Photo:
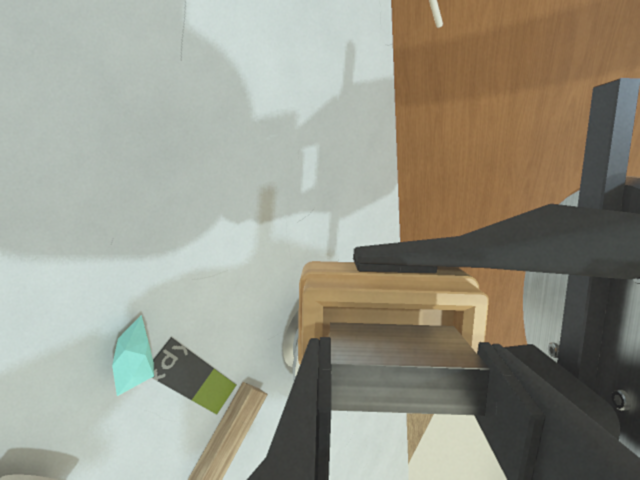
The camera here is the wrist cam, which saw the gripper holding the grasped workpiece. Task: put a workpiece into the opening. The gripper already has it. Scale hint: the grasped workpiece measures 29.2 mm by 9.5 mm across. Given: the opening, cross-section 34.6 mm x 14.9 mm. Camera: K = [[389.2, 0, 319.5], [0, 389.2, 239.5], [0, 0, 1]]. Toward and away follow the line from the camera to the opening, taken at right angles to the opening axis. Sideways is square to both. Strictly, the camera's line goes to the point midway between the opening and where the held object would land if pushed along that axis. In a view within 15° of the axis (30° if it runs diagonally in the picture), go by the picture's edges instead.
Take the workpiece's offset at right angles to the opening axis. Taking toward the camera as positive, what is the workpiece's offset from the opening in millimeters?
0.7 mm
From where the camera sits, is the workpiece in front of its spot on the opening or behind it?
in front
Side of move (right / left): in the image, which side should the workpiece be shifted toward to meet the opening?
Right
